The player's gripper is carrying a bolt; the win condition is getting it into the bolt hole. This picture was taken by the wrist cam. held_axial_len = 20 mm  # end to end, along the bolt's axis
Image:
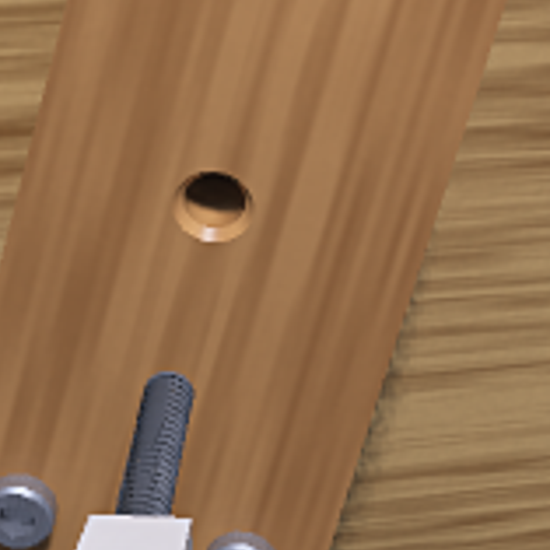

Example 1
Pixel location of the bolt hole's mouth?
[213, 206]
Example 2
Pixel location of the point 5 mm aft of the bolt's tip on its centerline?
[156, 451]
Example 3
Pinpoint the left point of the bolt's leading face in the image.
[144, 385]
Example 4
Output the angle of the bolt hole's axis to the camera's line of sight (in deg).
35 degrees
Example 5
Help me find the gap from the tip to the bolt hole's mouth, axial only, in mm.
17 mm
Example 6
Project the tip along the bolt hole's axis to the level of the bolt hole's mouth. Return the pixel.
[208, 216]
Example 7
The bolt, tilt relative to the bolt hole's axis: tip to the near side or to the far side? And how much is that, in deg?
near side, 1 degree
